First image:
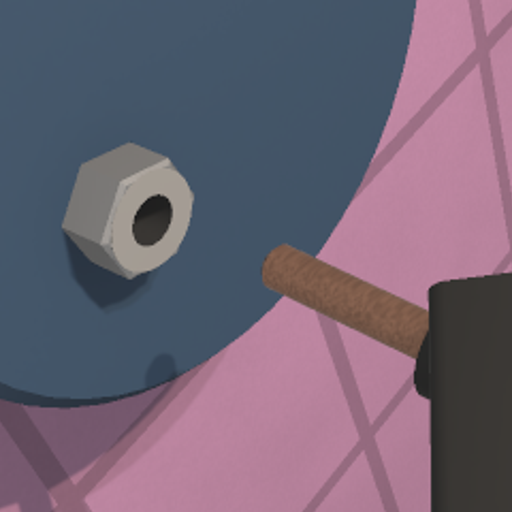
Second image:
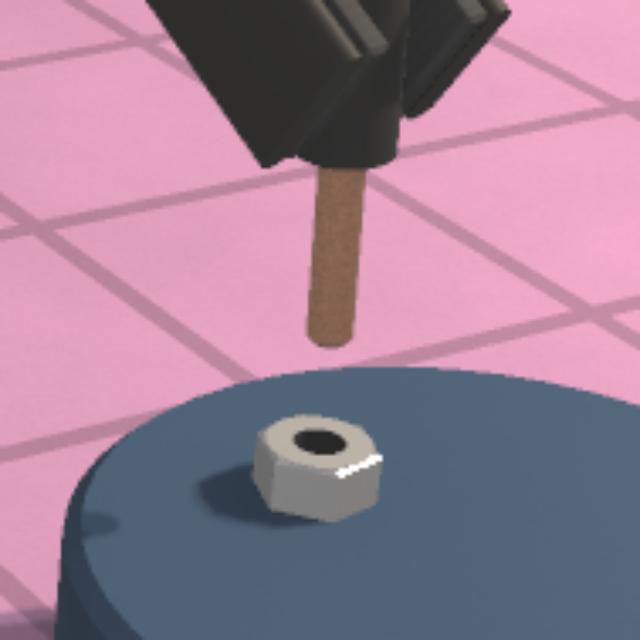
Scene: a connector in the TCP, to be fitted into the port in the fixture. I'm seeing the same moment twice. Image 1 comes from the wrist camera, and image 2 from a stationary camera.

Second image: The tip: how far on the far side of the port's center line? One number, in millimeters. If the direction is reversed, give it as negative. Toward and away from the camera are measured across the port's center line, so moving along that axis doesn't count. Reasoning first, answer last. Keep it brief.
The second image: tip at [329, 341], port at [319, 442]
The first image: tip at [272, 263], port at [152, 220]
Let g be the gap along the axis, d the offset away from the second image's camera, and s the offset to the right in the second image
s ≈ -0.2 mm
In the second image it looks 8.7 mm out along the axis: 0.88 g + 0.47 d = 8.7
In the first image it looks 10.3 mm out along the axis: 0.77 g - 0.6 d - 0.21 s = 10.3
Solving: g = 11.3 mm, d = -2.6 mm
So: -2.6
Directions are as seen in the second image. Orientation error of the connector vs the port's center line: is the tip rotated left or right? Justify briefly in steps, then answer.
Tip at [329, 341]
20 mm back along its center line: [345, 126]
If it were straight, that would be at [354, 126]
The difference has a component of 9.4 px left
At about 12.32 px/mm, that's 9.4 / 12.32 = 0.8 mm
Its back end leans asin(0.8 / 20) = 2° that way, so its tip points right
So: Right
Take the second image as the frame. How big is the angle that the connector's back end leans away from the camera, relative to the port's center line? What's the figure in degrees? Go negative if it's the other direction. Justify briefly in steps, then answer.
If it were straight, the connector would be seen about 64° from end-on
It's seen about 63° from end-on
Its back end leans 64 - 63 = 1° towards the camera, so its tip points away from the camera
So: -1
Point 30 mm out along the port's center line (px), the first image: [438, 344]
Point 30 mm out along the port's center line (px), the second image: [356, 129]
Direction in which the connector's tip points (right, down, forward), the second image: [0.01, 0.91, 0.42]
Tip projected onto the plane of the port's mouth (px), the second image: [315, 456]
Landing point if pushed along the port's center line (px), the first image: [173, 220]
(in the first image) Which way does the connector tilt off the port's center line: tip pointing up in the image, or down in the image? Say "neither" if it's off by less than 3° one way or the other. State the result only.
neither
